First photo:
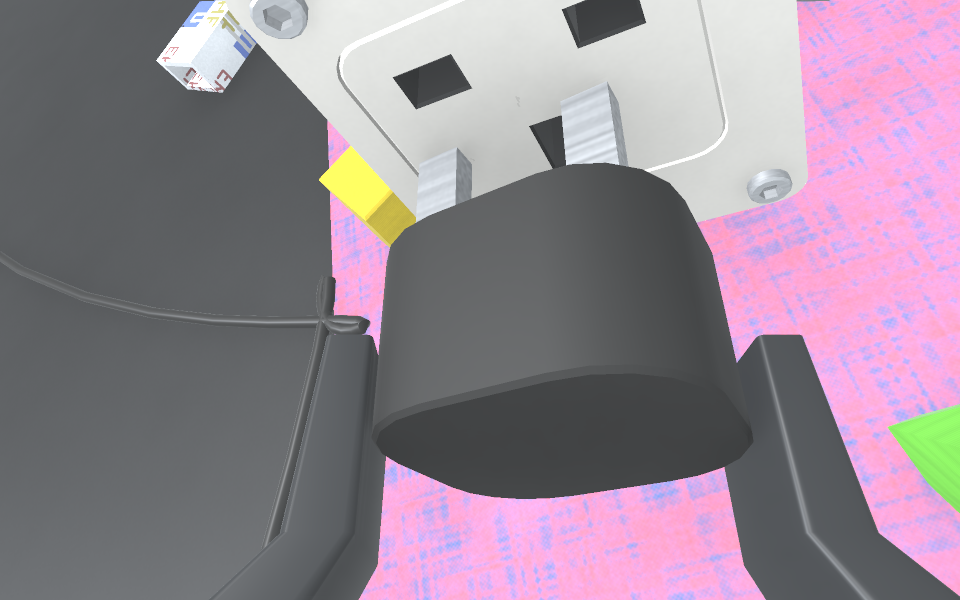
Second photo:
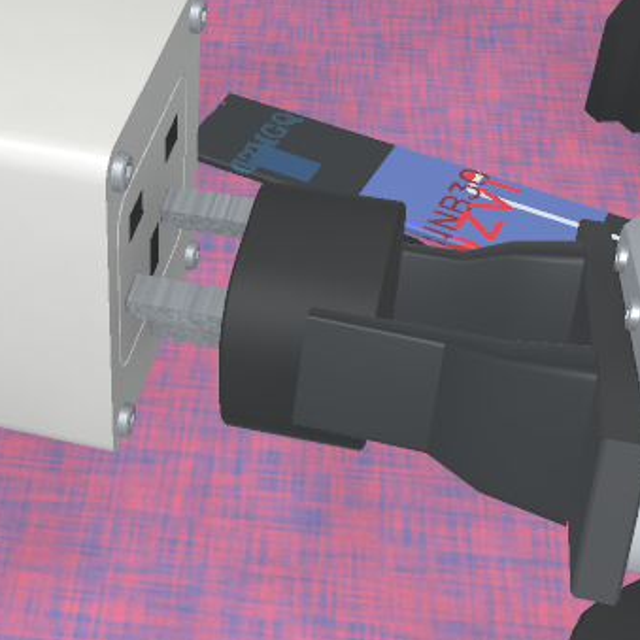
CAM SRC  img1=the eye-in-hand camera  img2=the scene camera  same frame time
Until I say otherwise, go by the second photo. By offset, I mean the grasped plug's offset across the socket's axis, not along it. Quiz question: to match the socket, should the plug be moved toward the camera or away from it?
Toward it
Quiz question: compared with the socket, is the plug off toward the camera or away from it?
Away from it
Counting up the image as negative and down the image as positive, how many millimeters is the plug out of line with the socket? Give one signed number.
+11.6 mm
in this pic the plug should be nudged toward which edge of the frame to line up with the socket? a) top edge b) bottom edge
a
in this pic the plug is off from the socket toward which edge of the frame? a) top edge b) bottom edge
b
